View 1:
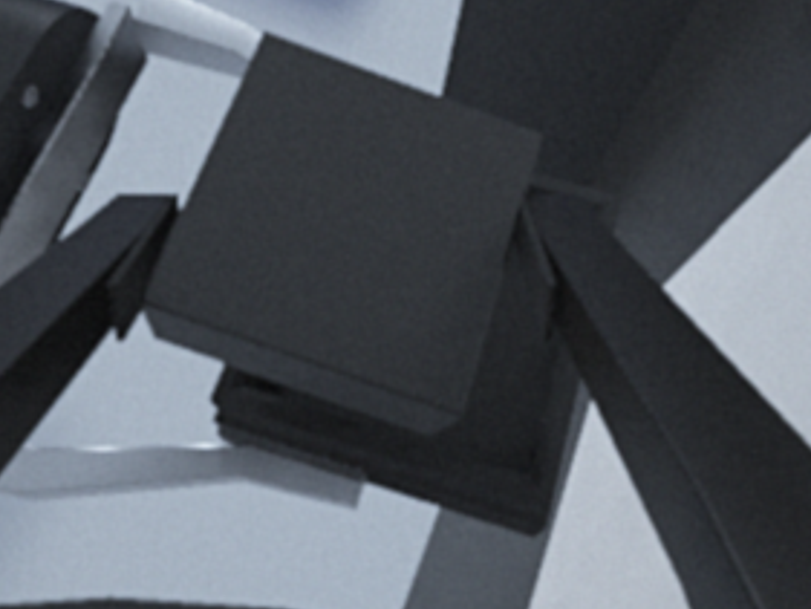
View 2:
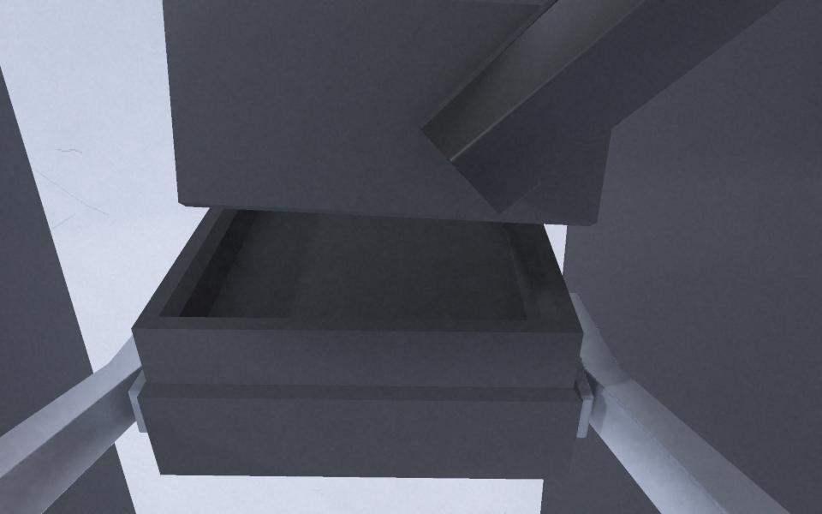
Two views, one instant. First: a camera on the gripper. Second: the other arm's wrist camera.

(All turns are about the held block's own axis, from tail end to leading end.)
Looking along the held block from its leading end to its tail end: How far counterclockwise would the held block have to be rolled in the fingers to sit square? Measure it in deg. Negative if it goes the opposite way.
-18
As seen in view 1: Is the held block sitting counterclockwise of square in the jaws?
no
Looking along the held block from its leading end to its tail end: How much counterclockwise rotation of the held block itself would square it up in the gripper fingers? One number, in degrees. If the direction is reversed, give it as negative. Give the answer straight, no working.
-18
